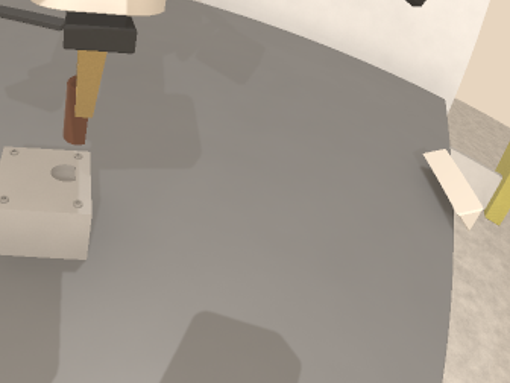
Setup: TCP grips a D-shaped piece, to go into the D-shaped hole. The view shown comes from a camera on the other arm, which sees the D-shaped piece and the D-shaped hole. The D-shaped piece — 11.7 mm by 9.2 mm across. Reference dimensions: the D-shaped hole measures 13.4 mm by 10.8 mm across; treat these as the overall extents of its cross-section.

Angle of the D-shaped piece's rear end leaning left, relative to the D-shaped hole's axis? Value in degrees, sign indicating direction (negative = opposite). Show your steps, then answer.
Bottom at [76, 136]
10 mm back along its center line: [78, 118]
If it were straight, that would be at [78, 115]
The difference has a component of 0.3 px right
At about 2.49 px/mm, that's 0.3 / 2.49 = 0.1 mm
Its rear end leans asin(0.1 / 10) = 1° that way, so its bottom points left
Answer: -1
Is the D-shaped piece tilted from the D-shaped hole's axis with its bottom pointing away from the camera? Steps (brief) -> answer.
If it were straight, the D-shaped piece would be seen about 61° from end-on
It's seen about 49° from end-on
Its rear end leans 61 - 49 = 12° toward the camera, so its bottom points away from the camera
Answer: Yes
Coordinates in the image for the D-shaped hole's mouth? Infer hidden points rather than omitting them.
[65, 172]
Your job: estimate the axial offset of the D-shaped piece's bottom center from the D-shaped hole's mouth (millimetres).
17.9 mm
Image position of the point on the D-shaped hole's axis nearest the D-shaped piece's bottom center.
[68, 136]
